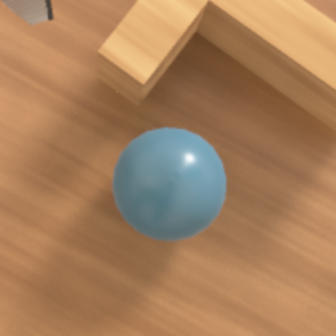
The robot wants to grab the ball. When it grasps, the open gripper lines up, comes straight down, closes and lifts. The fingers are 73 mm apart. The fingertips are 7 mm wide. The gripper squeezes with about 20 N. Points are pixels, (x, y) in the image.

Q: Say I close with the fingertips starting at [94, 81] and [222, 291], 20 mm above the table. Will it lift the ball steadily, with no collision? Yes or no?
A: Yes
